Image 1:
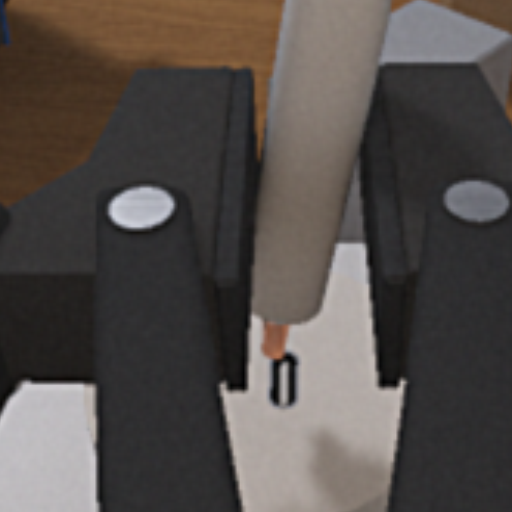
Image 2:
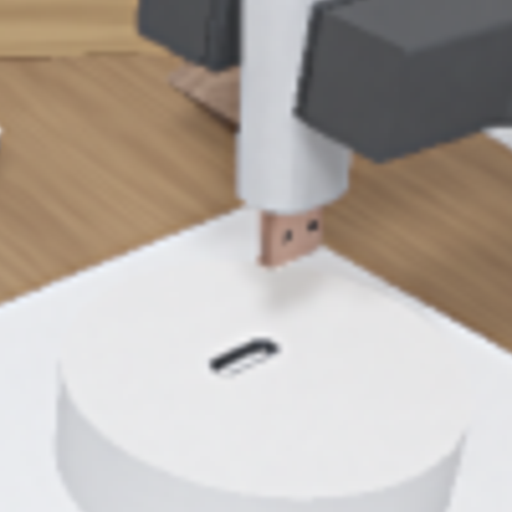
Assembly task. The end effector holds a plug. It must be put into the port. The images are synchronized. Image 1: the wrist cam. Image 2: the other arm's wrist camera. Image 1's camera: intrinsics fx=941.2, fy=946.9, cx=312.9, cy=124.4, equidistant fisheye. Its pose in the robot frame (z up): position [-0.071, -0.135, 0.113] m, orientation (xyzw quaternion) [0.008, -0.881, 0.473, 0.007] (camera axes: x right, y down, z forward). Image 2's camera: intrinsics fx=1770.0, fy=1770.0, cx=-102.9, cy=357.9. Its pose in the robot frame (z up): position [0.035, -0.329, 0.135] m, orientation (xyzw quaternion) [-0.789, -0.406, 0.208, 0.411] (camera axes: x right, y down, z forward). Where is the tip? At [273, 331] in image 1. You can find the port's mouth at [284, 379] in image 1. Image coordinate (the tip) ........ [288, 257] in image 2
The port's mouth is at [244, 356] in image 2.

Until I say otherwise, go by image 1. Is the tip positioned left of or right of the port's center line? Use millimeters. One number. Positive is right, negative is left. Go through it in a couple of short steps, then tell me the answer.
Tip at [273, 331], port at [284, 379]
Gap along the axis ≈ 11.7 mm
Pushed straight in, it lands at [274, 400]
Its miss has a component of 10.2 px left
Scale that way ≈ 8.46 px/mm
Offset = 10.2 / 8.46 = 1.2 mm
So: -1.2
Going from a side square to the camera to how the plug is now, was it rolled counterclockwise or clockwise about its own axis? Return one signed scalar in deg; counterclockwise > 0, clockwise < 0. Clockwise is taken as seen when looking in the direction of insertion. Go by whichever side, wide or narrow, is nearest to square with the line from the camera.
7
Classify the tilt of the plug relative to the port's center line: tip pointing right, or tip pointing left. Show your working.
Tip at [273, 331]
30 mm back along its center line: [317, 103]
If it were straight, that would be at [271, 94]
The difference has a component of 46.5 px right
At about 11.25 px/mm, that's 46.5 / 11.25 = 4.1 mm
Its top leans asin(4.1 / 30) = 8° that way, so its tip points left
So: left
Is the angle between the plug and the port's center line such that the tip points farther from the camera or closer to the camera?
farther
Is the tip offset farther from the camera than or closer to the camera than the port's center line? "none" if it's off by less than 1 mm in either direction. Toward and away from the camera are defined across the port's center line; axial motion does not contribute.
closer
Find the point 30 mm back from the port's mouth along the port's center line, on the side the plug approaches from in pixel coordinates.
[283, 177]
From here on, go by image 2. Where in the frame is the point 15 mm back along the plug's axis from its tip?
[296, 119]
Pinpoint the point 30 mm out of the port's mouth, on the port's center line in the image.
[280, 101]
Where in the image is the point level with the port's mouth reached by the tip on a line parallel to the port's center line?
[274, 350]
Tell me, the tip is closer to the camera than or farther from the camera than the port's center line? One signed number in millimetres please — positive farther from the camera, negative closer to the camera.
1.9
